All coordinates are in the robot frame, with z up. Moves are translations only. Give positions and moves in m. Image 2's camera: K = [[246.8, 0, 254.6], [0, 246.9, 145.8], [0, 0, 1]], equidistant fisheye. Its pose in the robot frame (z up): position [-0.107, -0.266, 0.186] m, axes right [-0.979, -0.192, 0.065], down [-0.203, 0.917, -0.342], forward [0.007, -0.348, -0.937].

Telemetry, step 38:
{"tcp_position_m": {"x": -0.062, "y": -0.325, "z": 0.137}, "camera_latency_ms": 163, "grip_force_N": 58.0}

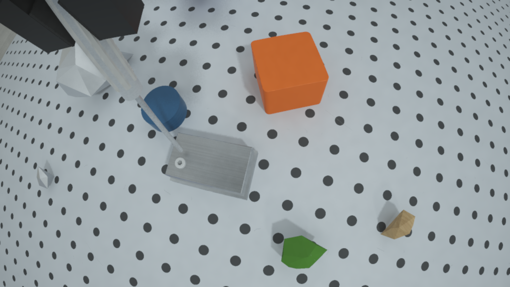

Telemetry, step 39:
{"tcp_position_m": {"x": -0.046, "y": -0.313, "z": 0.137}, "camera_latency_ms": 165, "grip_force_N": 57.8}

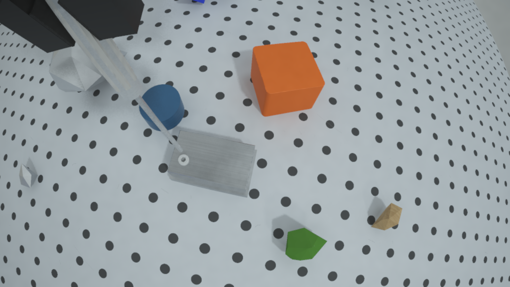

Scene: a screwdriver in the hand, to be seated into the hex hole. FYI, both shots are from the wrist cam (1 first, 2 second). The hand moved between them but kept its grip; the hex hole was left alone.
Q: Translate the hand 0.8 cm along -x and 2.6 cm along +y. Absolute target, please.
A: {"x": -0.054, "y": -0.287, "z": 0.137}
